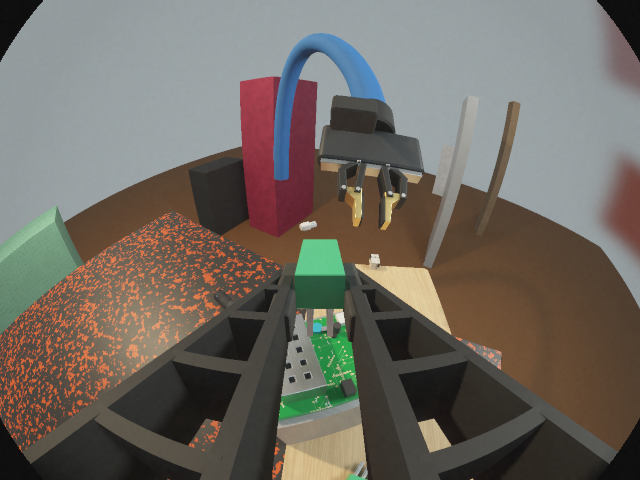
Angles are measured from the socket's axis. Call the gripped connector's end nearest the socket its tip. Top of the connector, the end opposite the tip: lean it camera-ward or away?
Camera-ward
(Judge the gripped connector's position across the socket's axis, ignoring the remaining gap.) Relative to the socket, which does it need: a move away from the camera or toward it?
toward
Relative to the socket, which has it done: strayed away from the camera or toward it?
away
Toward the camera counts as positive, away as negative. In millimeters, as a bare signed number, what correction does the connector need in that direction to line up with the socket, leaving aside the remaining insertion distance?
7.9
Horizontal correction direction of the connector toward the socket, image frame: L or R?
L
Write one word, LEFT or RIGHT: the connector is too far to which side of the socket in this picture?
RIGHT
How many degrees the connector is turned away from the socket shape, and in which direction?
18° clockwise
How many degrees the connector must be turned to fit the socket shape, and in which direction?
18° counterclockwise
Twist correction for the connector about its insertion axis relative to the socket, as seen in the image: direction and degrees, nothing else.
counterclockwise 18°
